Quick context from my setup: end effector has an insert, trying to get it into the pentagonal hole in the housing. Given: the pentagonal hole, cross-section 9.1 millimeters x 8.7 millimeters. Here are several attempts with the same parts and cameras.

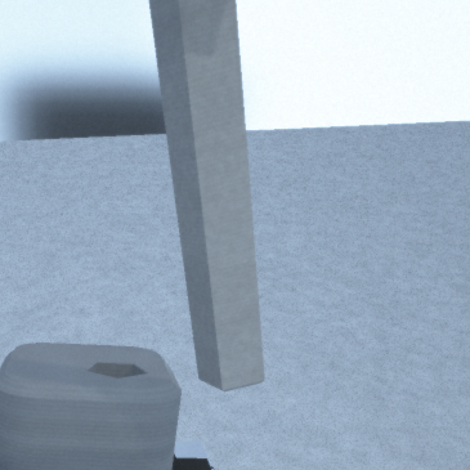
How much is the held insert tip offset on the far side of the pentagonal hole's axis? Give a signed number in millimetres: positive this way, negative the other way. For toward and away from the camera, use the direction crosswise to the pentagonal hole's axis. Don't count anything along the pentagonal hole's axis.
-9.4
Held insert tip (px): (234, 378)
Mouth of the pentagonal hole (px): (116, 369)

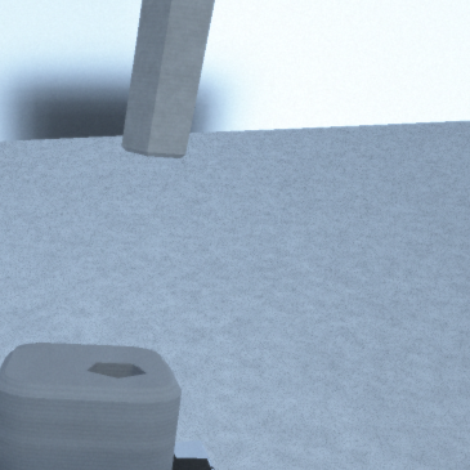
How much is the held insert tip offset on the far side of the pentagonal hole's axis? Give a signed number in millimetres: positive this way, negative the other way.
0.6
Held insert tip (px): (154, 154)
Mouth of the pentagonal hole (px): (116, 369)
